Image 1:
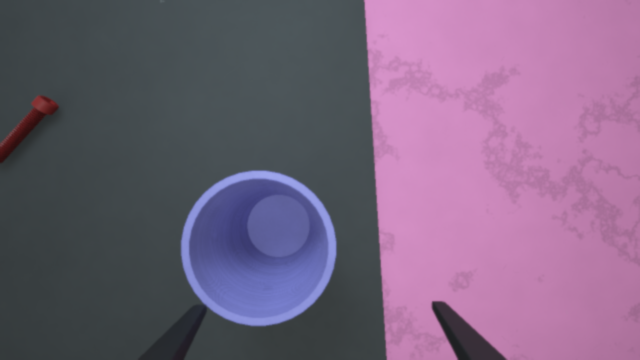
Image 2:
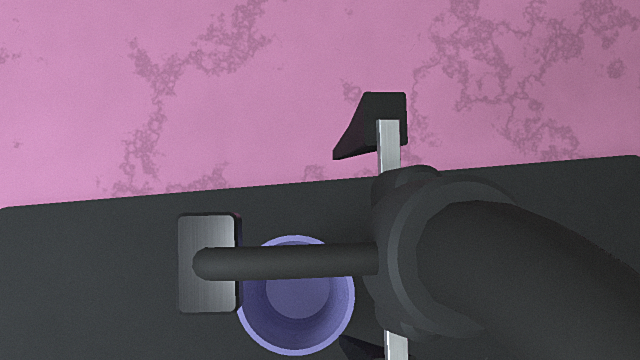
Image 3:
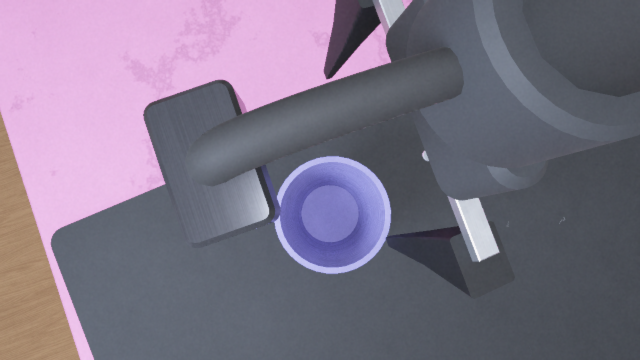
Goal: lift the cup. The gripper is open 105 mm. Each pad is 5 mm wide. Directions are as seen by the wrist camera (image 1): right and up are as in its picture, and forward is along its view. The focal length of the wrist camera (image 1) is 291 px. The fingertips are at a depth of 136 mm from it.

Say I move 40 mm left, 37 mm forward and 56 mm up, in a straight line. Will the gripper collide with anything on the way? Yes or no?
Yes

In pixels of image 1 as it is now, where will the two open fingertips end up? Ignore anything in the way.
[164, 185] and [341, 183]

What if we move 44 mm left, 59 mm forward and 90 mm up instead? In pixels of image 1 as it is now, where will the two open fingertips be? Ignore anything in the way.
[176, 134] and [332, 132]

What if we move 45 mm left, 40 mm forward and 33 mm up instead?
[158, 224] and [332, 222]

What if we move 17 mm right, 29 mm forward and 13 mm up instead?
[256, 262] and [440, 260]

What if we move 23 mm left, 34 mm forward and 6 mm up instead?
[189, 271] and [369, 269]
